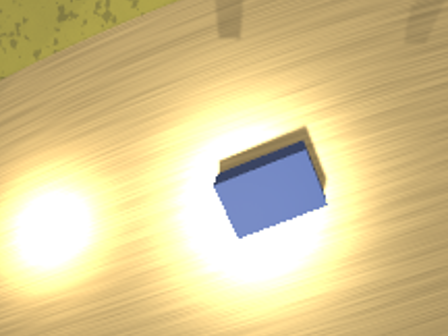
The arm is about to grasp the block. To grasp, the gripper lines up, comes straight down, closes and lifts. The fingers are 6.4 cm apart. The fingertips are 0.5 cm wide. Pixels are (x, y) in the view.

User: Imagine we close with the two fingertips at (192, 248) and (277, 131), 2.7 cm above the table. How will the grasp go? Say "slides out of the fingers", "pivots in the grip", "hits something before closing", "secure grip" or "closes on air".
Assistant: closes on air
